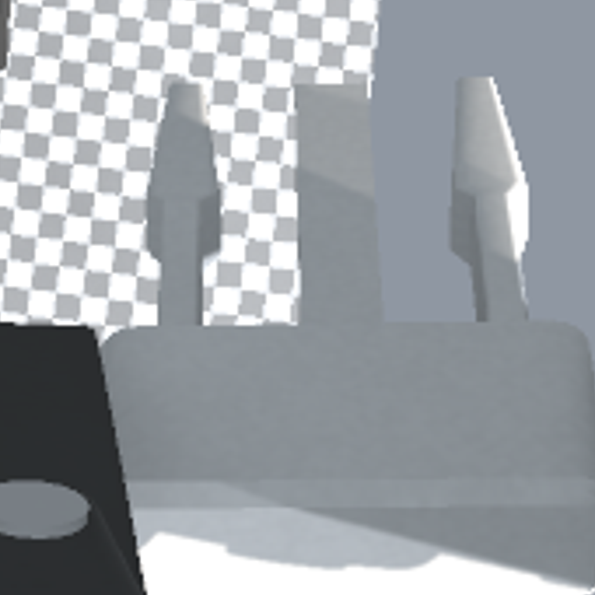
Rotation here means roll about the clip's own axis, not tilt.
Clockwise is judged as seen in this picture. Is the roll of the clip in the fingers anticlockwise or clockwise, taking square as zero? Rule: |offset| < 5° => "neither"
Anticlockwise
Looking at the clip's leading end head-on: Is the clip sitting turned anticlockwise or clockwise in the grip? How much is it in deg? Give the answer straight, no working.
Clockwise, 9°
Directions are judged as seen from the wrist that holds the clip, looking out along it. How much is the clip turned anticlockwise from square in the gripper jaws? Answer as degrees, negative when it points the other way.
9
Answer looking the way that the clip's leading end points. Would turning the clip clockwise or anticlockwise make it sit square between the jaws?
Clockwise
